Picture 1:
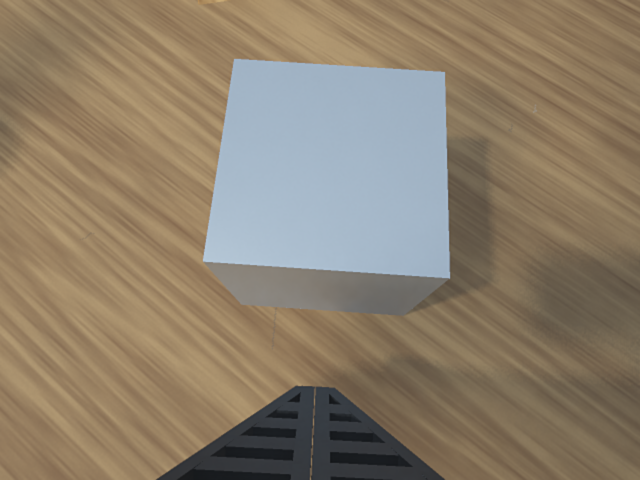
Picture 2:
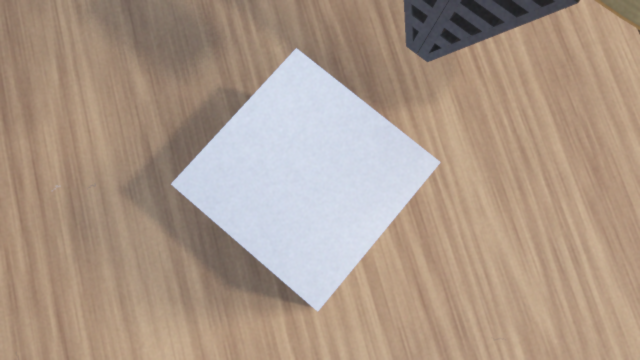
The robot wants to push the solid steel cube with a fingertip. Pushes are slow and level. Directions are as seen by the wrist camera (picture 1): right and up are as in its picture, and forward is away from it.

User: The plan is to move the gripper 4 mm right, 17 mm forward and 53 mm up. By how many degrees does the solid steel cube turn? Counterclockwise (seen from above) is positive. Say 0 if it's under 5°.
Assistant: 0
